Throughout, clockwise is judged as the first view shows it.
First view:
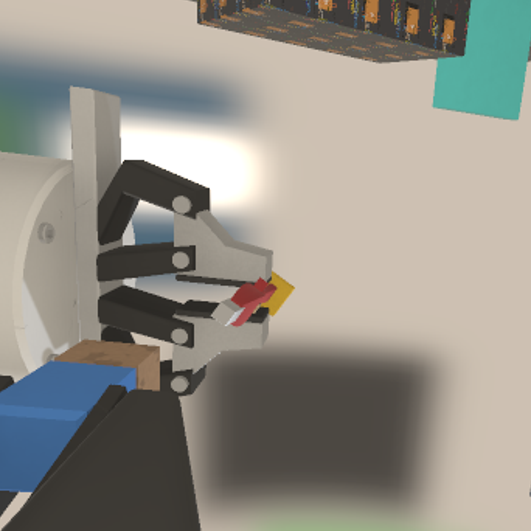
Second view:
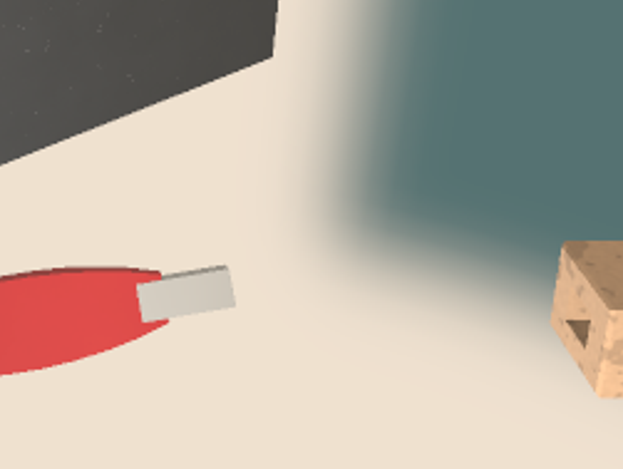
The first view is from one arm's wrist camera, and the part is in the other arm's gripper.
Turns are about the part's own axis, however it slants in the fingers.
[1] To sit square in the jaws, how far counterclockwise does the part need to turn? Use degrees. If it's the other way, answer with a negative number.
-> 31

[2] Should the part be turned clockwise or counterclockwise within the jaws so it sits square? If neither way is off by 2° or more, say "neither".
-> Counterclockwise
